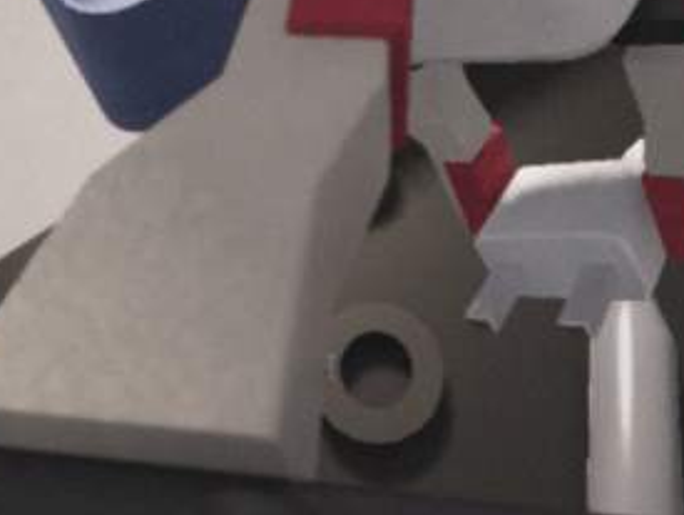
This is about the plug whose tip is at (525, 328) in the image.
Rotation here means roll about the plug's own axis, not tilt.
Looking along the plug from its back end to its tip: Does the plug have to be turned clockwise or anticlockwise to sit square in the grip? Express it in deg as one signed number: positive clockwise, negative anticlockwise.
-9

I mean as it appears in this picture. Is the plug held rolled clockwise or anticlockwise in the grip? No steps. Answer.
Anticlockwise
